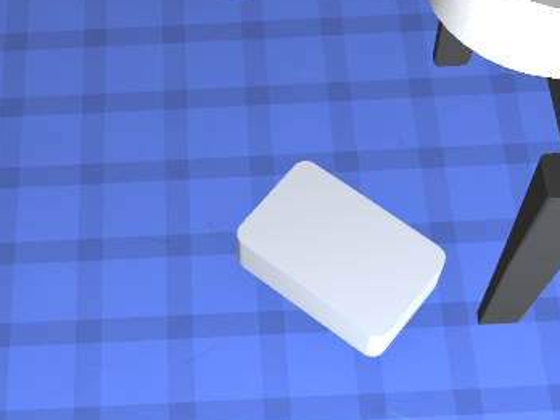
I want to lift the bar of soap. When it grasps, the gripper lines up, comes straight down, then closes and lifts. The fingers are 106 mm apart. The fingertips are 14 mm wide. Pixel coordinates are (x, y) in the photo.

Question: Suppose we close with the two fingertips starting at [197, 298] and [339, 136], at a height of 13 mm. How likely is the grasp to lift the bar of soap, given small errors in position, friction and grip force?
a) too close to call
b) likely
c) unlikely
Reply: b
